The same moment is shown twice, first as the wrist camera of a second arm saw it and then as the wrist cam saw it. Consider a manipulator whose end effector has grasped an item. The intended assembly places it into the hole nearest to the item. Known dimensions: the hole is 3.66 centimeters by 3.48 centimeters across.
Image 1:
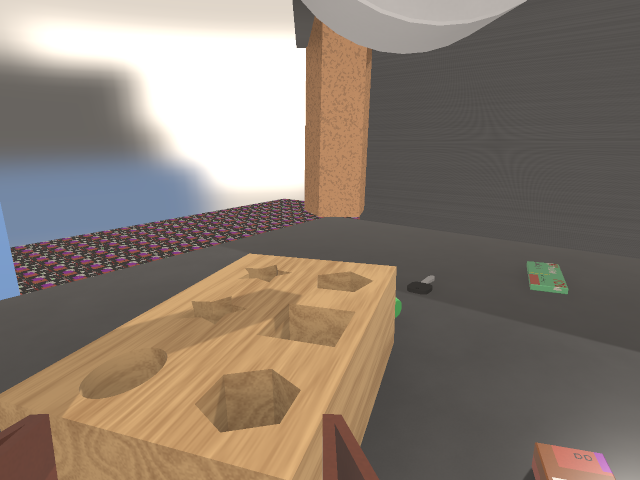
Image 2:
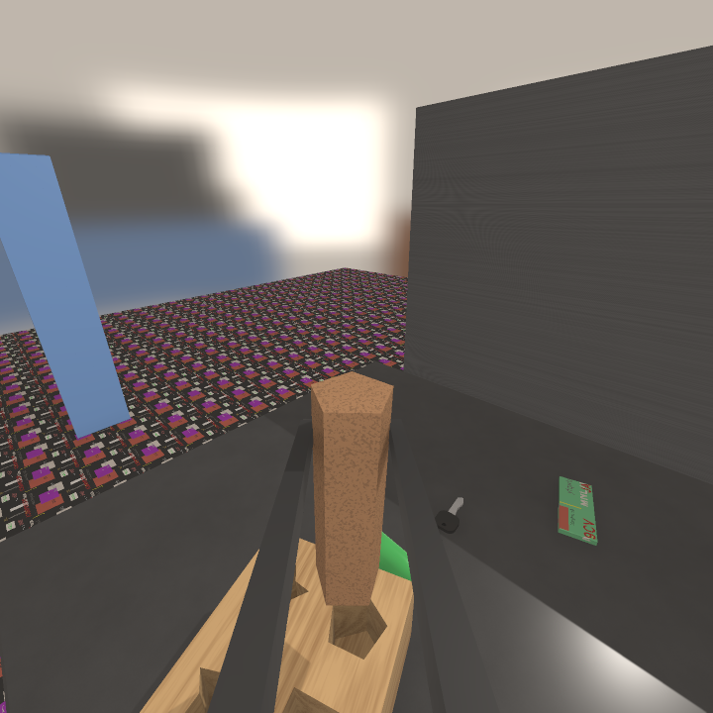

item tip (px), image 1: (335, 211)
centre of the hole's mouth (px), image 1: (342, 281)
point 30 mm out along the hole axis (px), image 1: (342, 234)
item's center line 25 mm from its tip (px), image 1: (336, 168)
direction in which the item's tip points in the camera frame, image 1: [-0.02, 0.96, 0.26]
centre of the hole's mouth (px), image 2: (355, 623)
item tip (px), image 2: (347, 576)
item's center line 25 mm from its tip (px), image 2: (348, 545)
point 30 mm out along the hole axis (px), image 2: (355, 591)
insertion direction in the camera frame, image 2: [0.01, 0.92, 0.39]
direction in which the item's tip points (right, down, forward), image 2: [-0.02, 0.91, 0.41]
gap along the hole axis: 43.9 mm
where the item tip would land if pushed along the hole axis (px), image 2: (349, 624)
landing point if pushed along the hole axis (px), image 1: (335, 281)

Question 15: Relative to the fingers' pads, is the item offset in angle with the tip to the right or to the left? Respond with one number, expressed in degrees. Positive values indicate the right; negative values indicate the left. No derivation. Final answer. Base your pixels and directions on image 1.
-1.5

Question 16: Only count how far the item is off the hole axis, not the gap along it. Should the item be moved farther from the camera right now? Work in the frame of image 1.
Yes

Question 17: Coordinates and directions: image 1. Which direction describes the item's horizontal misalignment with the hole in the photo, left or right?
Left

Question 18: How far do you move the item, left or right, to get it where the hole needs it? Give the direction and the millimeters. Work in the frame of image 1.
4.1 mm right

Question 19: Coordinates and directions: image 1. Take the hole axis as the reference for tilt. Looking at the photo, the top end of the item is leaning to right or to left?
right

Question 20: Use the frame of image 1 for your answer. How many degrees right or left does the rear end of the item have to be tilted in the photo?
2.1° left.

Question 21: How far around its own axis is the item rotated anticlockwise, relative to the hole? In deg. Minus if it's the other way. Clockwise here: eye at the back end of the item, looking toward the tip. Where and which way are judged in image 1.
23.4

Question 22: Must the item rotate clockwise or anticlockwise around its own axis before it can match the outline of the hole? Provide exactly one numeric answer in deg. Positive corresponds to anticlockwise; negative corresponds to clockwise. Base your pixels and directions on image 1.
-23.4
